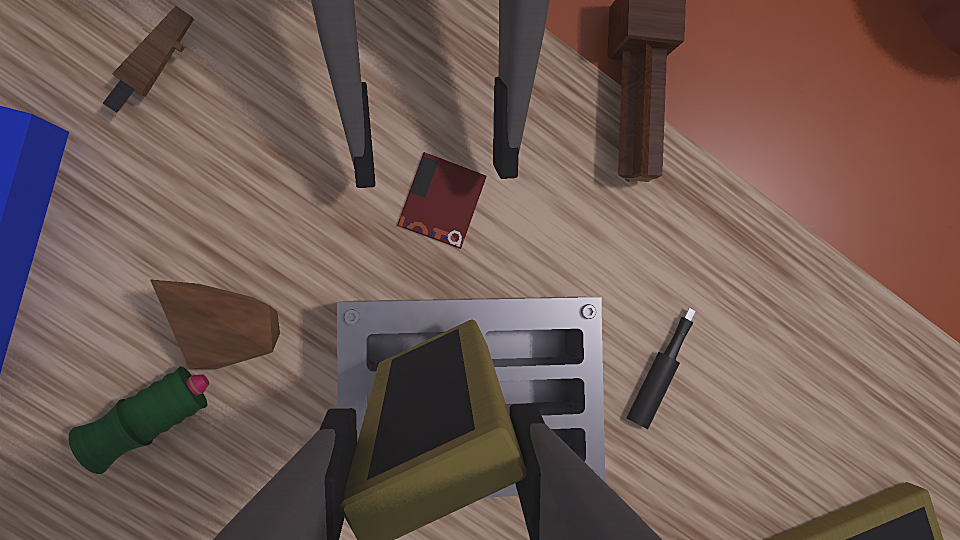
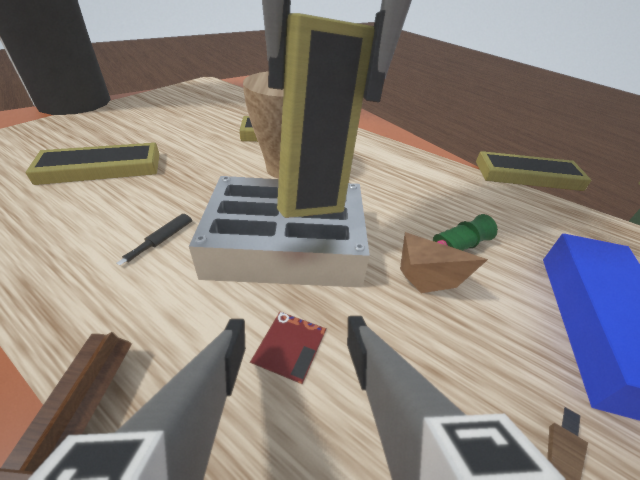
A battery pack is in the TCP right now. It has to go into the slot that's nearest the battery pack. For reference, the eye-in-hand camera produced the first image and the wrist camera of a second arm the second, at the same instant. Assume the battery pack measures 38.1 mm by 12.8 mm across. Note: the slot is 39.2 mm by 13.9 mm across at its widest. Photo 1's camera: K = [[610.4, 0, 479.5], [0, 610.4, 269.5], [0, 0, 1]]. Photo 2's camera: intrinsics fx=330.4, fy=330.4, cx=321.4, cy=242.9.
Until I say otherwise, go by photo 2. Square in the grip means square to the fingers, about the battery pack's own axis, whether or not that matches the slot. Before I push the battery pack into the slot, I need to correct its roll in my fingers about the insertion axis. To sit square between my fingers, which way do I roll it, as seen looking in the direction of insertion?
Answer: Clockwise
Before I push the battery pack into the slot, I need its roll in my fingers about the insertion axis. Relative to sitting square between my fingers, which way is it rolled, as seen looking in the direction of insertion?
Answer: Counterclockwise
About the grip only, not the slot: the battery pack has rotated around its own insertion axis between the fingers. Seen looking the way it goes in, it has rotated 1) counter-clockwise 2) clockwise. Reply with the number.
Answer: 1
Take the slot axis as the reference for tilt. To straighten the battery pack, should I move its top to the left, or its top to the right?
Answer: Top to the left
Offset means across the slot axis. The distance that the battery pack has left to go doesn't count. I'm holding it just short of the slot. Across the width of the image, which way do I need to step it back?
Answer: To the right.
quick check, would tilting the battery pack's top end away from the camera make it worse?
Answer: yes
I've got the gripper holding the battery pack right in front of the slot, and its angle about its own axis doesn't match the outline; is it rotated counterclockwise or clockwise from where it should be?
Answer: It's rotated 25.1° counterclockwise from where it should be.
